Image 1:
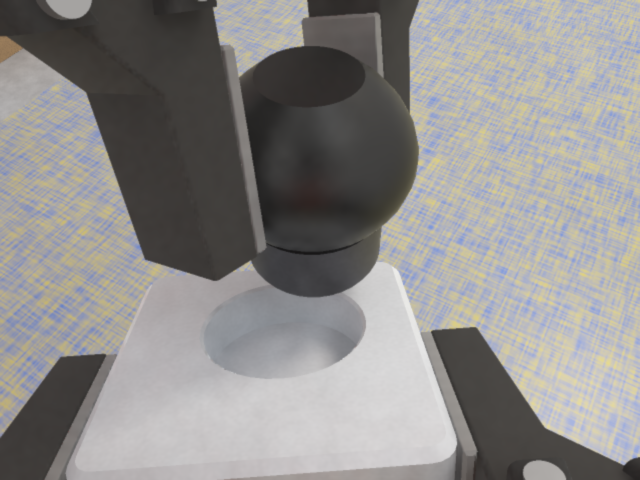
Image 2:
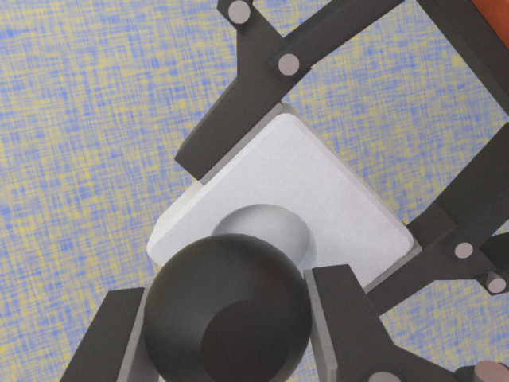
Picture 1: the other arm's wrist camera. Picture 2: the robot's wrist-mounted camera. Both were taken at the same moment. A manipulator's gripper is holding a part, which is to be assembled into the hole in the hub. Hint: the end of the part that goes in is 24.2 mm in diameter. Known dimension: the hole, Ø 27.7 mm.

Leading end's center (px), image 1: (314, 247)
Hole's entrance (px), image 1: (283, 324)
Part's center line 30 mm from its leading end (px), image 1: (310, 112)
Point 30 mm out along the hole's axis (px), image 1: (266, 158)
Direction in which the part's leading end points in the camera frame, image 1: [0.01, 0.67, 0.74]
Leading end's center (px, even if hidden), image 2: (210, 286)
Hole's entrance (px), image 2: (261, 254)
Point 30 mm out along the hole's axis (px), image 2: (266, 328)
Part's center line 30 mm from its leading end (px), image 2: (238, 331)
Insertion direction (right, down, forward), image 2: [-0.02, -0.36, 0.93]
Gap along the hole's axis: 0.8 cm
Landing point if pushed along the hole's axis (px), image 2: (212, 268)
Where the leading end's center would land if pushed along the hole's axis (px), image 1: (316, 286)

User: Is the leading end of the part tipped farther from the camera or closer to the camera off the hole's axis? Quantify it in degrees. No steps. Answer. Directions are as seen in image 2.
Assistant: Farther, 18 degrees

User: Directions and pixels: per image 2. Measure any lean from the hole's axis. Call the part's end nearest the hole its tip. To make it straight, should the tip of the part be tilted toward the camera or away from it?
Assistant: The tip should be tilted 18° toward the camera.

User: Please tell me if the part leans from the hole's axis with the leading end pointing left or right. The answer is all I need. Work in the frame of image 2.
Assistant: Left

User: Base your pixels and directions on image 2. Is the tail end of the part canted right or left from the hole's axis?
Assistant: Right

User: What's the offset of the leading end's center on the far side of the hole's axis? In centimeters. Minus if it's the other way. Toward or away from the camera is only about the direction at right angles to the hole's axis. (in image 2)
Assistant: 0.5

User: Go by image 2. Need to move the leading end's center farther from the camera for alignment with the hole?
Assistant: No

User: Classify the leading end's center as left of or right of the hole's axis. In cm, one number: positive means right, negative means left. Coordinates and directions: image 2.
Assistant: -1.3

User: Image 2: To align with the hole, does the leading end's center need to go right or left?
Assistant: Right
